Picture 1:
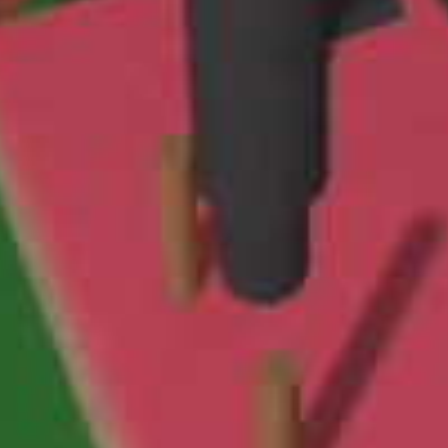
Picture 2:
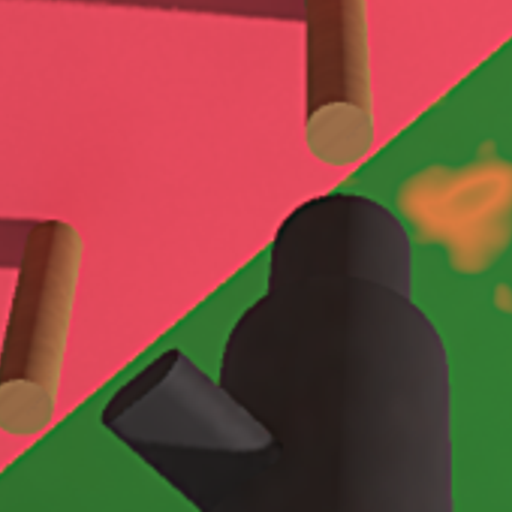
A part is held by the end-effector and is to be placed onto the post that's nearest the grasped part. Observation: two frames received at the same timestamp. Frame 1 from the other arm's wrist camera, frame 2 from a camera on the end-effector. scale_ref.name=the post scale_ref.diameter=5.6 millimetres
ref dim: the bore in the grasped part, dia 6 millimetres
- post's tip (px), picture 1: [276, 369]
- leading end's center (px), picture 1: [264, 270]
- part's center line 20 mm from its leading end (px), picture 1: [261, 156]
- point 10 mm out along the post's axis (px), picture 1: [274, 321]
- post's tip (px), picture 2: [339, 134]
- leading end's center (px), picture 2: [341, 254]
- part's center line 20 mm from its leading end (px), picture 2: [333, 392]
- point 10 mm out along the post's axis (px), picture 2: [341, 186]
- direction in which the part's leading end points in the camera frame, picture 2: [0.04, -0.49, 0.87]
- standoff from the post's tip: 19.4 mm
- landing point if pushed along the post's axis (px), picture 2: [338, 147]
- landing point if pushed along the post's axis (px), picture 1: [267, 365]

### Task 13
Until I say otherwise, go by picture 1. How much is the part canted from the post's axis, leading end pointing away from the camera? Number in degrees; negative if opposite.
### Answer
-2

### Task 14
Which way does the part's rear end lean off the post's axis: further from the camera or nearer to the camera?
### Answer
further
